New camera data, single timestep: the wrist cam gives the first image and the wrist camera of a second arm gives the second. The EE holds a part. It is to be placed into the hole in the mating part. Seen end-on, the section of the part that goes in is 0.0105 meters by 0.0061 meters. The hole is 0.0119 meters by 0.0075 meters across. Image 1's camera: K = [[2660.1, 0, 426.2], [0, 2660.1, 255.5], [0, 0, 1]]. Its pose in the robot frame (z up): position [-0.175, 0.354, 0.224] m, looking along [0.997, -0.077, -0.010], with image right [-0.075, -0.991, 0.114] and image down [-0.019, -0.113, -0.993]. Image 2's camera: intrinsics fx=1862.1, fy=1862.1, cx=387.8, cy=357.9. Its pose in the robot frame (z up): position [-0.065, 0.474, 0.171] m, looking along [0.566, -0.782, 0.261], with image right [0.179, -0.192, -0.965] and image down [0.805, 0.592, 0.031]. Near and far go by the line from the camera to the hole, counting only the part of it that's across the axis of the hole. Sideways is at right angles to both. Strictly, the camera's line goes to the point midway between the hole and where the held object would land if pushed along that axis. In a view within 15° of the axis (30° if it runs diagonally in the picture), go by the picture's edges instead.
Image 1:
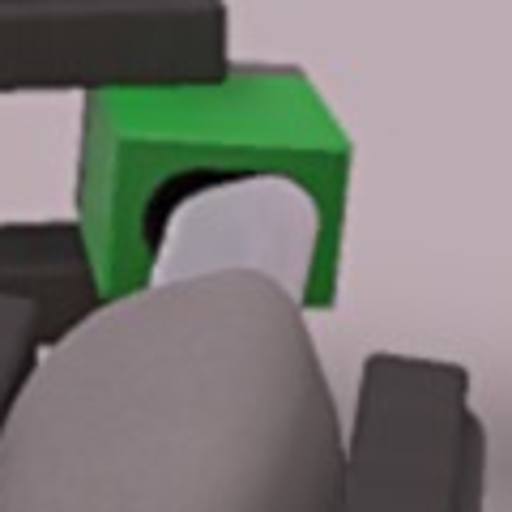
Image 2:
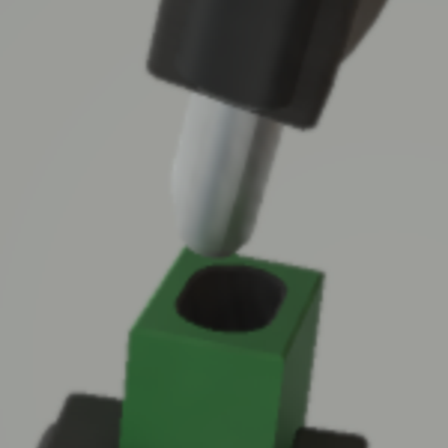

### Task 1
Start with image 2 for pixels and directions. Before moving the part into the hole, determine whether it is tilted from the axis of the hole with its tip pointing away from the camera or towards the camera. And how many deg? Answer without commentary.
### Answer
away, 16 degrees
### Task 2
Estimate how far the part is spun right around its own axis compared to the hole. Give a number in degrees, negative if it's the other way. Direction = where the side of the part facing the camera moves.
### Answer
25
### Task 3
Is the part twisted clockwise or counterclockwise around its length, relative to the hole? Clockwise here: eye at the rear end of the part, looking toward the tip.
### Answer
counterclockwise
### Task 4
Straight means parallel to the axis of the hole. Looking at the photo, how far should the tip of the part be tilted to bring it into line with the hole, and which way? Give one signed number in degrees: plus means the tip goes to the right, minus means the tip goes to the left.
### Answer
7°
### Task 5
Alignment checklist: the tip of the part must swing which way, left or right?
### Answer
right
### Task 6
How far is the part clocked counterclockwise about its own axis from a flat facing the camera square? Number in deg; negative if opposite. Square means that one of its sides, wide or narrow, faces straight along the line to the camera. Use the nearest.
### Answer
18
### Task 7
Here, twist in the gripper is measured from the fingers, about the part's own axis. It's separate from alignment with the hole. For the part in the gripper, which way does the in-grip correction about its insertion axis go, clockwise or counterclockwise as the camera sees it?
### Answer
clockwise
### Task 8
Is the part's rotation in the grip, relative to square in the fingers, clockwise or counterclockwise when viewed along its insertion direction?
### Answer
Counterclockwise
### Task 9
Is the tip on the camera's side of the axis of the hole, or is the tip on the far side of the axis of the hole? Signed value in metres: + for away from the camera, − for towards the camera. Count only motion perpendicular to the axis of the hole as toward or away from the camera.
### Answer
0.001
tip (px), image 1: (246,215)
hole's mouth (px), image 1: (228,223)
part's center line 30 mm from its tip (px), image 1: (183,441)
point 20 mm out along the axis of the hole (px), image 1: (272,318)
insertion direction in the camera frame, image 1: [-0.21, -0.32, 0.93]
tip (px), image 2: (207,220)
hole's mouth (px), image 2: (231,297)
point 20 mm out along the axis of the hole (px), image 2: (256,66)
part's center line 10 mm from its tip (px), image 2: (233,125)
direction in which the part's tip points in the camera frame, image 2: [-0.26, 0.68, 0.68]
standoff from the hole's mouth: 0.006 m
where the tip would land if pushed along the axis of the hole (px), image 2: (200,290)
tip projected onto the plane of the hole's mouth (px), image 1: (233,188)
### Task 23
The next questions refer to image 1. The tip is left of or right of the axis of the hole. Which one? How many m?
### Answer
right, 0.001 m
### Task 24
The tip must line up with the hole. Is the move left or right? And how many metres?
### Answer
left, 0.001 m
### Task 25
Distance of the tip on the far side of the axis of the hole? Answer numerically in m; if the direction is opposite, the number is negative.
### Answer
-0.002
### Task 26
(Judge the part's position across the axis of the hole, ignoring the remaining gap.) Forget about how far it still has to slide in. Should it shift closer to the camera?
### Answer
No
